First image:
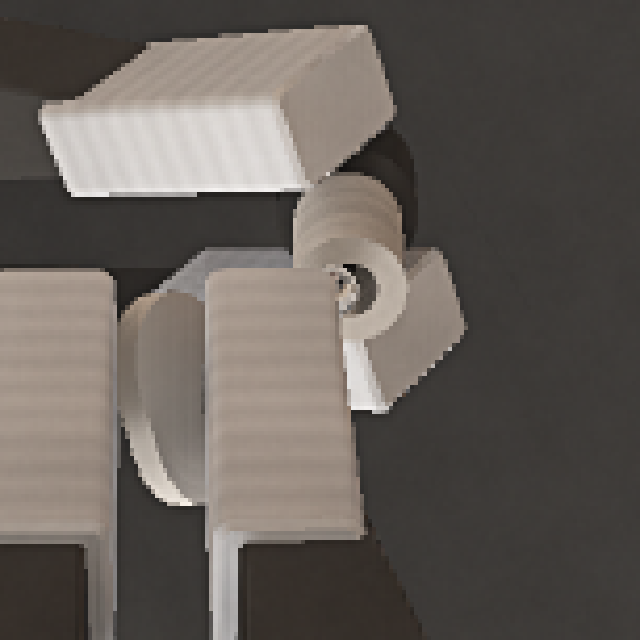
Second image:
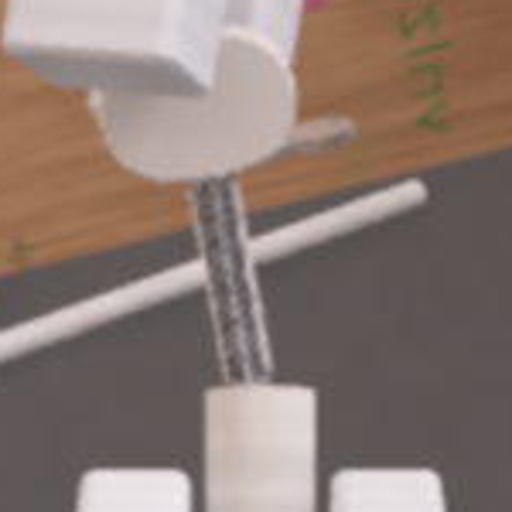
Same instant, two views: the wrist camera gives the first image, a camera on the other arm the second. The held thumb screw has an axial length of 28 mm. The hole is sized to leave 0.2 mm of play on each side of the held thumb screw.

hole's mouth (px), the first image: [349, 289]
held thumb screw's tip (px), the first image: [336, 287]
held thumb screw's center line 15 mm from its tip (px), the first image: [233, 360]
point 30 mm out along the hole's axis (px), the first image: [355, 479]
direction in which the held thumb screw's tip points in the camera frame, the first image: [0.54, -0.41, 0.74]
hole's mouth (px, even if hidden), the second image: [260, 392]
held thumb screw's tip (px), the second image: [249, 378]
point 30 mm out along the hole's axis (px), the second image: [259, 22]
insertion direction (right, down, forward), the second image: [0.00, 1.00, 0.02]
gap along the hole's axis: 1.0 mm
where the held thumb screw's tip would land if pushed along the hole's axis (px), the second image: [249, 391]
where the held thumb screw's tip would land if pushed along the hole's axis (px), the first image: [336, 281]
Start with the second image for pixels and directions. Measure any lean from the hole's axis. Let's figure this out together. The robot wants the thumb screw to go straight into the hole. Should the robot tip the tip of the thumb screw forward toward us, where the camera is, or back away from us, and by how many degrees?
Forward toward us, 28 degrees.
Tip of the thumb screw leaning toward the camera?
No
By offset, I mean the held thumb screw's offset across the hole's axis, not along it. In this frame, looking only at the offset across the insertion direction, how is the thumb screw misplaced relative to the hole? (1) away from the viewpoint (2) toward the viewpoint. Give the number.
2
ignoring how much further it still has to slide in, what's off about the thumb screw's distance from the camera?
it's too close
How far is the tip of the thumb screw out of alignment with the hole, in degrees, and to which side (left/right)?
10 degrees, right
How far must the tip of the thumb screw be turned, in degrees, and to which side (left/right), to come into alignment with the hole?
10 degrees, left
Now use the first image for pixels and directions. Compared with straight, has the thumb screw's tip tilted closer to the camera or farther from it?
Farther from the camera.
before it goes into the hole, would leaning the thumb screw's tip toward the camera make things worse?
no
